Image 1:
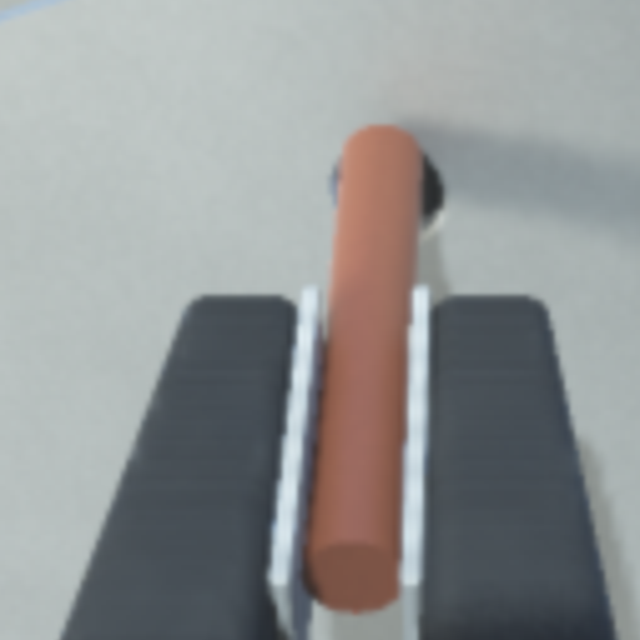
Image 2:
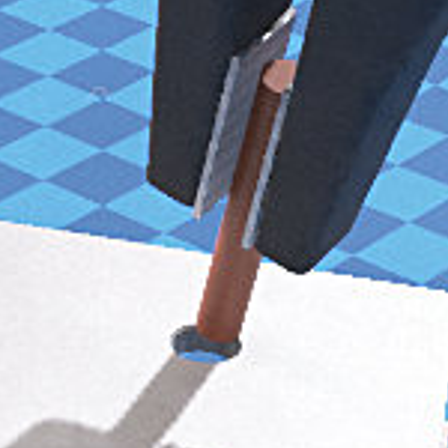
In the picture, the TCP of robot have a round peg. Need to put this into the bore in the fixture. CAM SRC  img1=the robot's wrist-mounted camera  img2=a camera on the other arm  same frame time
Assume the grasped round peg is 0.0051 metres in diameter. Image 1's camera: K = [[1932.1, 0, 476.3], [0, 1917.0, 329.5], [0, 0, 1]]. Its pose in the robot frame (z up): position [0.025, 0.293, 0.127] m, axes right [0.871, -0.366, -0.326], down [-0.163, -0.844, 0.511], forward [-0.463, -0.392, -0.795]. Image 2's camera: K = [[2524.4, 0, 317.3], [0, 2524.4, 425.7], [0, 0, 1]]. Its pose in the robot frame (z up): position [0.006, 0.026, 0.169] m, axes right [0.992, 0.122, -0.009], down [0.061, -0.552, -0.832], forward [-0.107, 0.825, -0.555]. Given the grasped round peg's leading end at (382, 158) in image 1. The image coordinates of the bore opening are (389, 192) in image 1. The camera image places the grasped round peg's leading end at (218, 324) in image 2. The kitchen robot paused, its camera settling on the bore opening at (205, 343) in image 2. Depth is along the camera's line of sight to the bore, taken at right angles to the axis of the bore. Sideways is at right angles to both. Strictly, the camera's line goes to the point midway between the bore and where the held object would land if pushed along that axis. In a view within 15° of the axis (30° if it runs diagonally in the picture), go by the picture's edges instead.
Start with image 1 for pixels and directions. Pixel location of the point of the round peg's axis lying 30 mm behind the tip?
(359, 487)
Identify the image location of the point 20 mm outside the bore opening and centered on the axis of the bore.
(296, 345)
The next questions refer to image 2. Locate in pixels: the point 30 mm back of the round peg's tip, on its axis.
(273, 124)
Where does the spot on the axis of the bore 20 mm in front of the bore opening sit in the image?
(222, 181)
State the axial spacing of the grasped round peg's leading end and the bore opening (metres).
0.0009 m
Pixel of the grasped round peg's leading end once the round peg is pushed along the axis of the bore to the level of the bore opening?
(218, 331)
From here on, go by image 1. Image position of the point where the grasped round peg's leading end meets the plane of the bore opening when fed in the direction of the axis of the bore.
(385, 152)
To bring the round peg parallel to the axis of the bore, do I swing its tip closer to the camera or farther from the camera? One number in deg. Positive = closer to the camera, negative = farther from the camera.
-2
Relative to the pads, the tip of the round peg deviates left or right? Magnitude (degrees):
0°
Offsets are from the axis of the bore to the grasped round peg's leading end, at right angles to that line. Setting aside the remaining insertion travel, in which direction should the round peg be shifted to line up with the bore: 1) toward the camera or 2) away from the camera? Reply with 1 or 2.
2
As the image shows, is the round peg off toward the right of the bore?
No
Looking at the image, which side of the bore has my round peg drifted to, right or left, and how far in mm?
Left, 1.6 mm
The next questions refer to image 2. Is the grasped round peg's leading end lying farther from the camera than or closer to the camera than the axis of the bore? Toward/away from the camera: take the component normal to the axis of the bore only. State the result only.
farther
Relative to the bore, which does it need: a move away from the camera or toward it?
toward
